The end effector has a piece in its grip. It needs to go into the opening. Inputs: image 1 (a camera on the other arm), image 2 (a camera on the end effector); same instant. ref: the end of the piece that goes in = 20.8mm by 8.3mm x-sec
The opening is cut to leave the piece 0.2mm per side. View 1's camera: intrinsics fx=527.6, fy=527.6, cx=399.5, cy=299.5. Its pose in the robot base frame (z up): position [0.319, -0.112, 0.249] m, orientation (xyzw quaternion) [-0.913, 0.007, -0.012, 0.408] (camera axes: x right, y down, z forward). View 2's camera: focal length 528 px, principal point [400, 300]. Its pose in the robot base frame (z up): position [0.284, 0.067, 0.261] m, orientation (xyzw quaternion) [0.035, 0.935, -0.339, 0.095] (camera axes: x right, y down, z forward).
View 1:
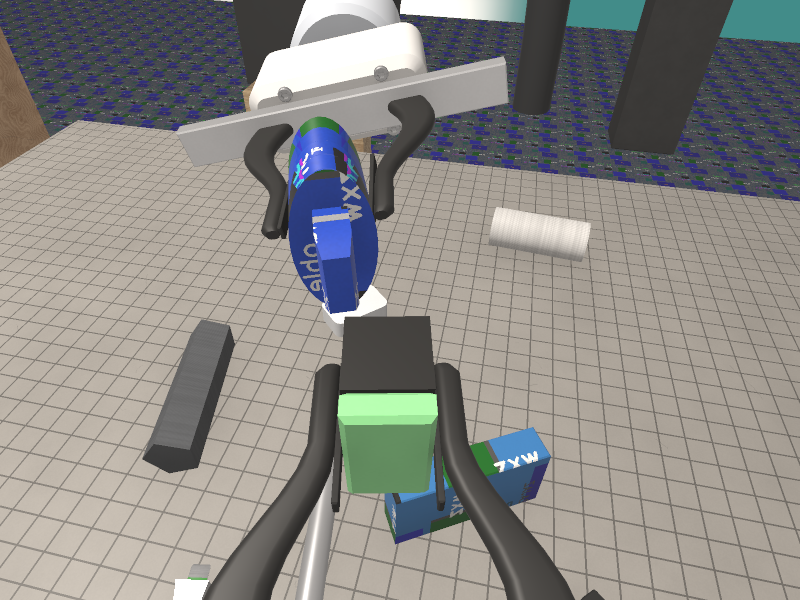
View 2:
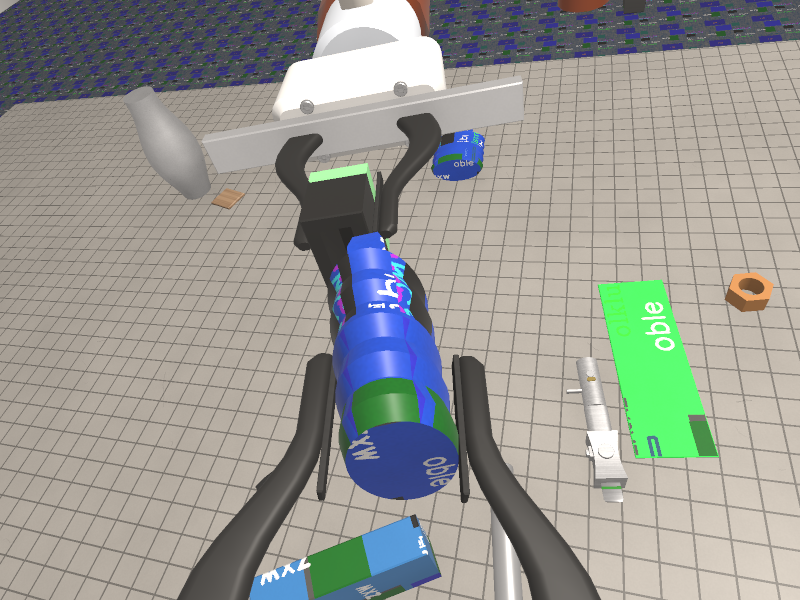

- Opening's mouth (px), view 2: [345, 259]

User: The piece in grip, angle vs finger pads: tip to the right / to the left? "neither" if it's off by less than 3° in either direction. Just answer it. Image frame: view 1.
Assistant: Right

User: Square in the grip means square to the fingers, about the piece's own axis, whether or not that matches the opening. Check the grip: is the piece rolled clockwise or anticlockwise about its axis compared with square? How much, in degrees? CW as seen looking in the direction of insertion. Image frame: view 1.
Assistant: 10° anticlockwise

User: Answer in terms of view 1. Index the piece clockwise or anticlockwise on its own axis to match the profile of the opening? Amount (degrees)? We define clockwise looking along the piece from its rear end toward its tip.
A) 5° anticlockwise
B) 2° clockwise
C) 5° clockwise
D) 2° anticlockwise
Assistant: D
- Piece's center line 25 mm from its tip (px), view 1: [332, 227]
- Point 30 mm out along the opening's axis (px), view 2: [334, 343]
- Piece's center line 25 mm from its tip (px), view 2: [384, 340]
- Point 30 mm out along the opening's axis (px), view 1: [386, 267]
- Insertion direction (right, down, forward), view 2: [0.02, -0.72, 0.70]

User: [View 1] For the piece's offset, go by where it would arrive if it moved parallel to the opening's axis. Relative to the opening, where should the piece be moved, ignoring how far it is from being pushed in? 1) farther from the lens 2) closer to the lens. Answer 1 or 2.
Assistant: 1

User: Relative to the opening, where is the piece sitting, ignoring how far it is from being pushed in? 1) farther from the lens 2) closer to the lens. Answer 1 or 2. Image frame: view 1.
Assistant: 2

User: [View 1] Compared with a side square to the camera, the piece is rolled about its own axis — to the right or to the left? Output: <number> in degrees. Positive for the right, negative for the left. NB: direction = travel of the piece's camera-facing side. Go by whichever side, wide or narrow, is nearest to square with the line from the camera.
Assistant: -1
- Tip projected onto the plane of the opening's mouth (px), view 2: [374, 224]
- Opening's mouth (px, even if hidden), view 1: [387, 360]

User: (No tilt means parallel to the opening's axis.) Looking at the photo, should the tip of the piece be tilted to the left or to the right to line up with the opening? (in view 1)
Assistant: To the left.

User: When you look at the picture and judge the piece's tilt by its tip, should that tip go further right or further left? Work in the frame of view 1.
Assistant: The tip should go further left.
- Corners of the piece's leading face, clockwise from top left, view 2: [352, 237], [377, 231], [388, 273], [365, 278]
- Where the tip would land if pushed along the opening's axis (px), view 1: [336, 330]

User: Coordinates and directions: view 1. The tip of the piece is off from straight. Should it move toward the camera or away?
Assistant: away
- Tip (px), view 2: [371, 256]
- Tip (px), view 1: [339, 286]

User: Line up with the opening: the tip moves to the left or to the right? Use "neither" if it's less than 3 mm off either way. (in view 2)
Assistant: Left

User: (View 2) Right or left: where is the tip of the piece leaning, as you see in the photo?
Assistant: left

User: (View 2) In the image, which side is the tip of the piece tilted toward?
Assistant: Left

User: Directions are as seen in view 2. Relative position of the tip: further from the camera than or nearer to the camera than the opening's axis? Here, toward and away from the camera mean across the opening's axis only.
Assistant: Nearer

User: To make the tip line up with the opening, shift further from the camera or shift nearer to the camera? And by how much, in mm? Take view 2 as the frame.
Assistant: 13.1 mm further
